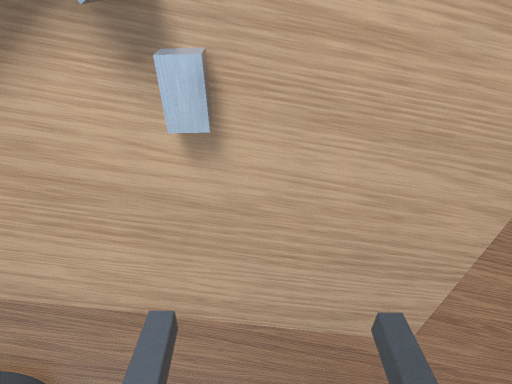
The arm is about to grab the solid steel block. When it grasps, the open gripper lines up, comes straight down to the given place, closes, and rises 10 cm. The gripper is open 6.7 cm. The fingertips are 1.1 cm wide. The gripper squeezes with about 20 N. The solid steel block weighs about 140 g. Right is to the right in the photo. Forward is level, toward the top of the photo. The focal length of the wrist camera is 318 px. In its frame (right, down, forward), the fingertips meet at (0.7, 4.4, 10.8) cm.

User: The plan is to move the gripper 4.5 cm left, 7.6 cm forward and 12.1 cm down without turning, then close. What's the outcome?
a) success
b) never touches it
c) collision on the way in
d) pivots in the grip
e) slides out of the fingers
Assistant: b
